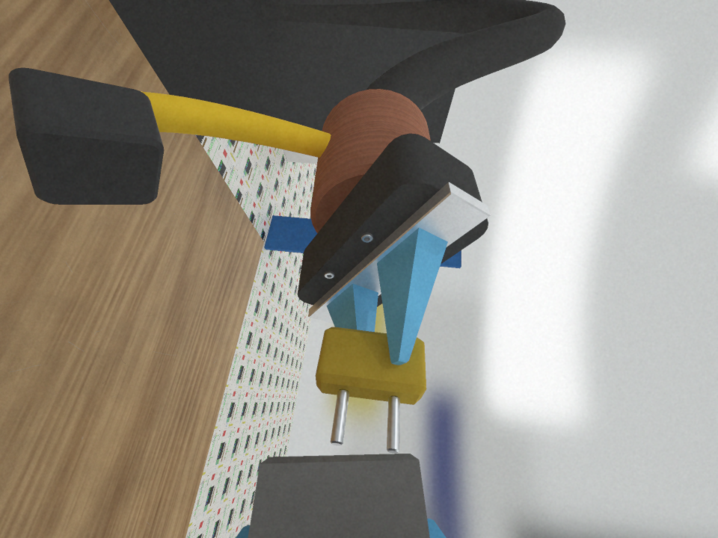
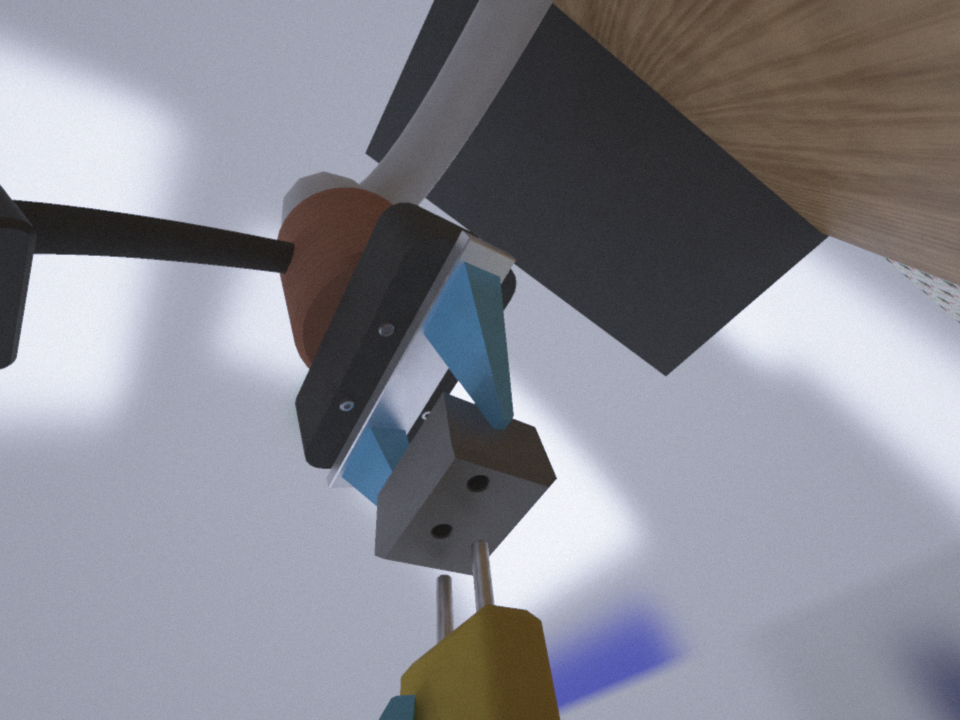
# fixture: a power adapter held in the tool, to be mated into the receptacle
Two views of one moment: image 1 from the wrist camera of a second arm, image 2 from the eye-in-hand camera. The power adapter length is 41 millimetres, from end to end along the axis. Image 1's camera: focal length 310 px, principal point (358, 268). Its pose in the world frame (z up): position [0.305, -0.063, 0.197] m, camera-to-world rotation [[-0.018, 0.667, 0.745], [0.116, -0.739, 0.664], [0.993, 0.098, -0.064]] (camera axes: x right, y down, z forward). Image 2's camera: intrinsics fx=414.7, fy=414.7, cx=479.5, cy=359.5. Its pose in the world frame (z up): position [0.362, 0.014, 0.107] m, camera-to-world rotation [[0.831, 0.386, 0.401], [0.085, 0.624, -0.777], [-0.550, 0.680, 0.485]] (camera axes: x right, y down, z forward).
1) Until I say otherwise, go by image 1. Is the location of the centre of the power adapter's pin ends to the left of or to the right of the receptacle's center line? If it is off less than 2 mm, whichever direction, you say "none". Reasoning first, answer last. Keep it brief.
Leading end at (364, 448), receptacle at (324, 462)
Gap along the axis ≈ 5.0 mm
Pushed straight in, it lands at (365, 465)
Its miss has a component of 40.6 px right
Scale that way ≈ 3.19 px/mm
Offset = 40.6 / 3.19 = 12.7 mm
Answer: right
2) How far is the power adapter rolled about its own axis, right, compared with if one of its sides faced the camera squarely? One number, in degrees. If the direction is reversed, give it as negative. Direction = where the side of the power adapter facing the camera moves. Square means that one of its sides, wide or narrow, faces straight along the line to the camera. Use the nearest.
3
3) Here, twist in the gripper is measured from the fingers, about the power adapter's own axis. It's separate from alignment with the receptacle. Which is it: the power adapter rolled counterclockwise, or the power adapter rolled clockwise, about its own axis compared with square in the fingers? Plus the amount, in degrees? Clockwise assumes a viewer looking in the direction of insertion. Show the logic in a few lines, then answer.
Across its leading end, its midline runs from (330, 443) to (399, 452)
Square in the fingers, that would run from (334, 439) to (392, 455)
So it's rolled about 29° clockwise
Answer: 29 degrees clockwise
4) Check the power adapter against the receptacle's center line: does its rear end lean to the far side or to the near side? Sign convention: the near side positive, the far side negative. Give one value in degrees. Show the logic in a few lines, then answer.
Leading end at (364, 448)
30 mm back along its center line: (371, 363)
If it were straight, that would be at (361, 363)
The difference has a component of 0.1 px to the far side
At about 1.11 px/mm, that's 0.1 / 1.11 = 0.1 mm
Its rear end leans asin(0.1 / 30) = 0° that way
Answer: 0
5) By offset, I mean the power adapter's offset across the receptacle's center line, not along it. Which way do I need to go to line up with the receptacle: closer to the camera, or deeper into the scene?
Closer to the camera.
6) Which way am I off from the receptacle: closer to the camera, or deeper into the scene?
Deeper into the scene.
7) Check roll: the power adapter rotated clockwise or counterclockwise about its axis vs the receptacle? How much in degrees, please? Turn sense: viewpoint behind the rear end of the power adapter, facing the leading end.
1 degree counterclockwise
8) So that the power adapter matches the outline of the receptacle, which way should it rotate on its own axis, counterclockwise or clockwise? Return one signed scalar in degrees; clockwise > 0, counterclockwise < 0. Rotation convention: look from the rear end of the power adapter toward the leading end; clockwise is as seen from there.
1
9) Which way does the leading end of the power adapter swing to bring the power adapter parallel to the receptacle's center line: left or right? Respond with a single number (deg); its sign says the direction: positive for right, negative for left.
8
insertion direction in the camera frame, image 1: [0.03, 0.75, -0.67]
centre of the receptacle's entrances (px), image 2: (459, 508)
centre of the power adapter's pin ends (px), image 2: (460, 561)
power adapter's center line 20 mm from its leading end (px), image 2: (466, 649)
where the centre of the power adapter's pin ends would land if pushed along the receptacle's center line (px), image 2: (458, 544)
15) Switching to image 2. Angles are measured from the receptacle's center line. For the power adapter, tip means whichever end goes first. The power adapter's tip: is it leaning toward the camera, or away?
toward
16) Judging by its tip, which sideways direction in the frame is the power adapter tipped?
Right
